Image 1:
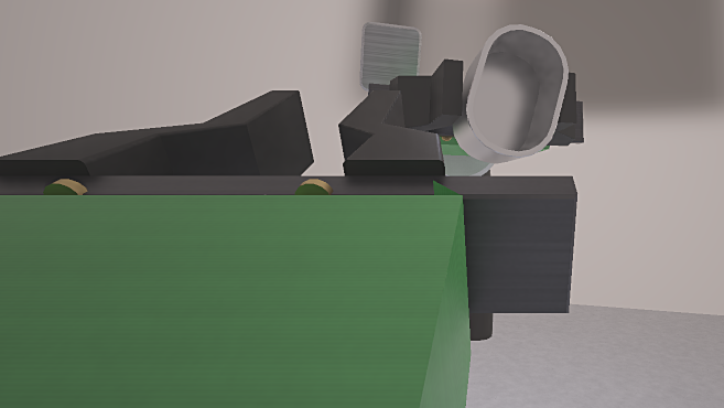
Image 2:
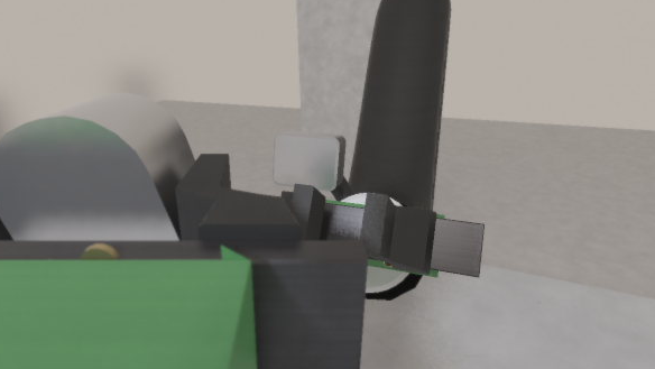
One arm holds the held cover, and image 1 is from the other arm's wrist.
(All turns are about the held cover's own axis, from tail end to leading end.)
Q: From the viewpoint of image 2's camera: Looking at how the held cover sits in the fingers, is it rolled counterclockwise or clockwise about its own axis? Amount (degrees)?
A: Counterclockwise, 16°
